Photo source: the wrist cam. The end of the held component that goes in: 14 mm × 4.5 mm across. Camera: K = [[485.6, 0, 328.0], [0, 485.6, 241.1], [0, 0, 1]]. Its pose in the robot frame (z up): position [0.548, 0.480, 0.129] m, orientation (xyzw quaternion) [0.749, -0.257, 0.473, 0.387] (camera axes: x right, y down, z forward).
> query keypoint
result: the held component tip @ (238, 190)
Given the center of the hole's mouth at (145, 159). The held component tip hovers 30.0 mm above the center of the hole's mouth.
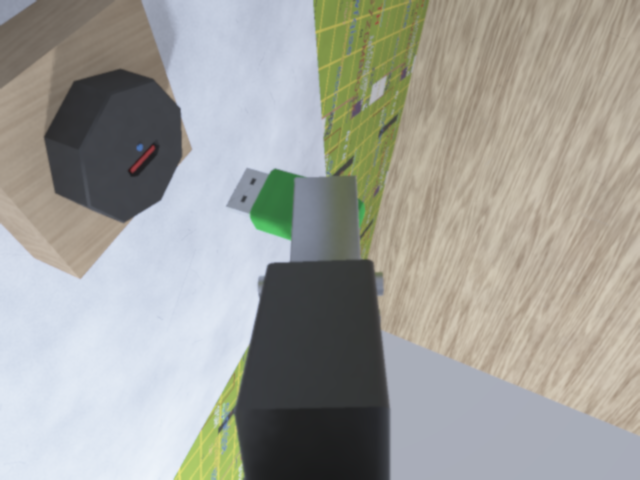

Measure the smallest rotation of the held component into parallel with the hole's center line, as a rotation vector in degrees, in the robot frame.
[2, -2, 0]

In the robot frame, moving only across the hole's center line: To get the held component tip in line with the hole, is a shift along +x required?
No

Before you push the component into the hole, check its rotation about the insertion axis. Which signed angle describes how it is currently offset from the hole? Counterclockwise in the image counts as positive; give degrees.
+11.4°

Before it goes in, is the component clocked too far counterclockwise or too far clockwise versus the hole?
counterclockwise

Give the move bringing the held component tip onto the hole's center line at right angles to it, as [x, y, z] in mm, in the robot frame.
[-3.5, 3.7, 0.0]

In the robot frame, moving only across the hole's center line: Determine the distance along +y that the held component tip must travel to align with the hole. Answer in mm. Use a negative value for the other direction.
3.7

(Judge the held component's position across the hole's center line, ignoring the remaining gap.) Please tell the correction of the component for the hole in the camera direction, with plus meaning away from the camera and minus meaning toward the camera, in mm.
-5.0 mm

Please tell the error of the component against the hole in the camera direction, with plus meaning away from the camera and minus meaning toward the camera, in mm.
+5.0 mm

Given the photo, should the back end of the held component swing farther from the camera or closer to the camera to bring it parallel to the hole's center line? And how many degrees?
1.1° farther

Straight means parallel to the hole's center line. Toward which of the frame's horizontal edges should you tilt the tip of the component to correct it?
Toward the top edge

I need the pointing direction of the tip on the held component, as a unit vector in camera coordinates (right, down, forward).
[-0.92, -0.29, 0.27]

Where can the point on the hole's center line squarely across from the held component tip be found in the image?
(229, 190)

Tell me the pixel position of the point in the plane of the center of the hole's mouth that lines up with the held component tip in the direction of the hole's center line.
(155, 160)

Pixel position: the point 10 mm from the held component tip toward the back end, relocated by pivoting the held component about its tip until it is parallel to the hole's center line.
(267, 200)
